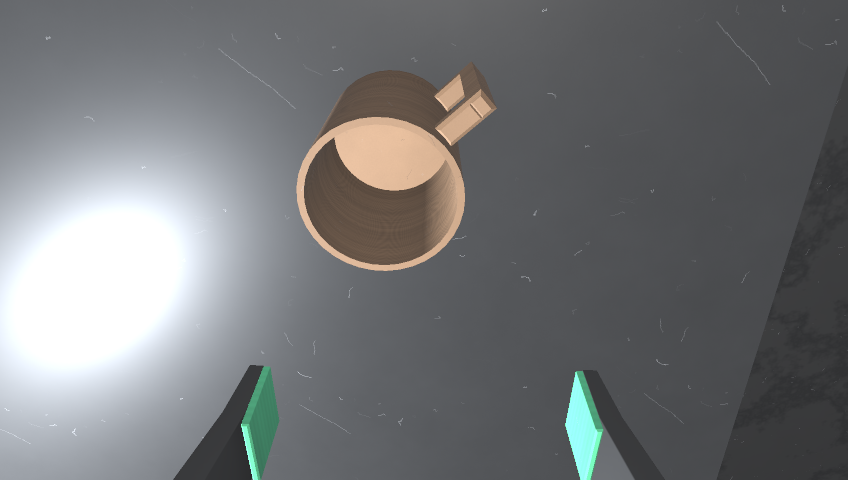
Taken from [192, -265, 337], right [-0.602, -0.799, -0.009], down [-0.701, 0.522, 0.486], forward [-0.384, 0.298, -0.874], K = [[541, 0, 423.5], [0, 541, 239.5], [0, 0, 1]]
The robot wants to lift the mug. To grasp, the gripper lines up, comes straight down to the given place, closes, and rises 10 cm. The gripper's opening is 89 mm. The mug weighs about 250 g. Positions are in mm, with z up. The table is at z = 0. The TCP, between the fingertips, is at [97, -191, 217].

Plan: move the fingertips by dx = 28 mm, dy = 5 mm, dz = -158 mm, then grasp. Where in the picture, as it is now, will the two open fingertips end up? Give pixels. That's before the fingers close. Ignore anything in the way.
[304, 152] and [469, 154]

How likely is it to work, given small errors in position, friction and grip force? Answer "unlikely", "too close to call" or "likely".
likely
